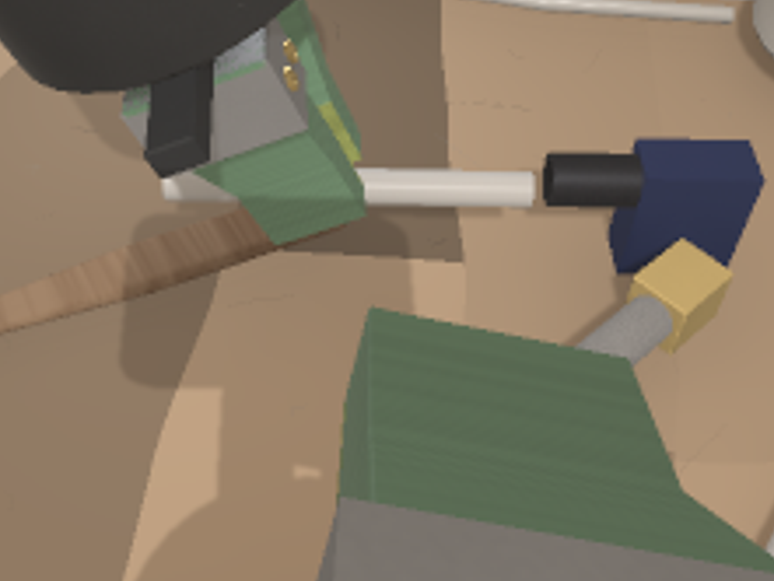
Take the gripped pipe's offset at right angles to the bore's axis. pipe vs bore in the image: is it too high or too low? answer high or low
low
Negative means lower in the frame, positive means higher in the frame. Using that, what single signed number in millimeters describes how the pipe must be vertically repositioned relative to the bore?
+2.5 mm
